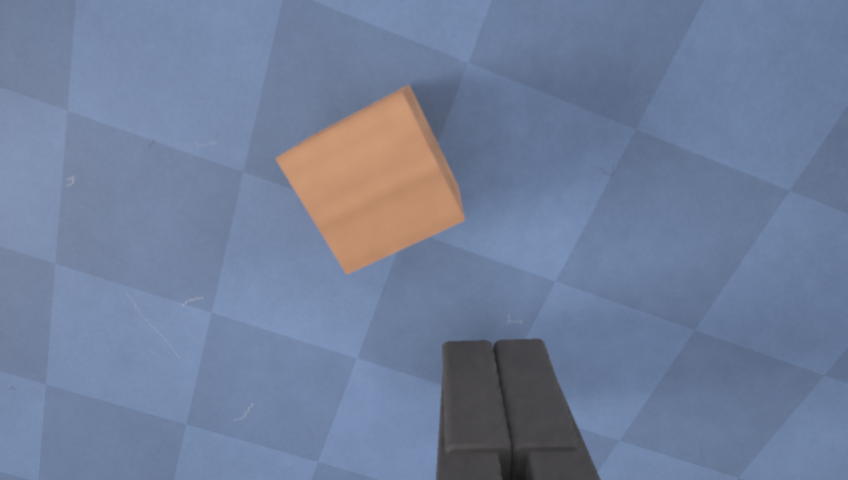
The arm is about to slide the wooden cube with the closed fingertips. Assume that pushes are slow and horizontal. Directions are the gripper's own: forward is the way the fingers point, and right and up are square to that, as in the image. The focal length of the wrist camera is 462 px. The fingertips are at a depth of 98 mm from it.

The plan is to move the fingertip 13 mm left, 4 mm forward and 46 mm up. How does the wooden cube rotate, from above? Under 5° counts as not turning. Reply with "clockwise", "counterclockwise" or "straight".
counterclockwise

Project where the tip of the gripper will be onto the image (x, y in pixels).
(419, 181)

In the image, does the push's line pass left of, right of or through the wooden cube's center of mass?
Right of it

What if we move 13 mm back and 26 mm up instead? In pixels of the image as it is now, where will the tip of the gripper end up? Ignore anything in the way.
(504, 326)

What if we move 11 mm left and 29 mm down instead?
(443, 479)

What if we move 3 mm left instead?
(476, 389)
